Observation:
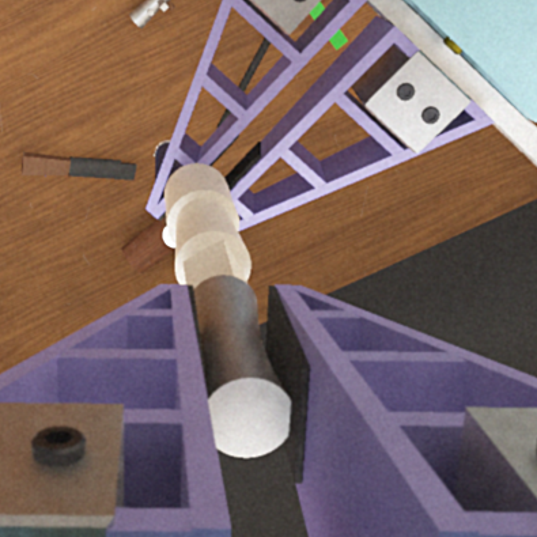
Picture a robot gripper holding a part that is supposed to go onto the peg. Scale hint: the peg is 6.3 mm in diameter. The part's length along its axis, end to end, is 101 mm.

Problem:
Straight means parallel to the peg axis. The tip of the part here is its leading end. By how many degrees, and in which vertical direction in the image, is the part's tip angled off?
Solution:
4° up

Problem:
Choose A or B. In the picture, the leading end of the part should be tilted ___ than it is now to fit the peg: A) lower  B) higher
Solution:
A

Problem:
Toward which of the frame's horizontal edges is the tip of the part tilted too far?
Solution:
Toward the top edge

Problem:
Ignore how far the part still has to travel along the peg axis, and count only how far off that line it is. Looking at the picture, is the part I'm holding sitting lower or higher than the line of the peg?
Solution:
higher

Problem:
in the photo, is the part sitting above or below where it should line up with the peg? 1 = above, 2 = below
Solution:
1

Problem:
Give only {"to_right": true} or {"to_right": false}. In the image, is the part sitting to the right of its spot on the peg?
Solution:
{"to_right": true}

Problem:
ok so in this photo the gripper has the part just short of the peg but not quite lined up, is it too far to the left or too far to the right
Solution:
too far to the right
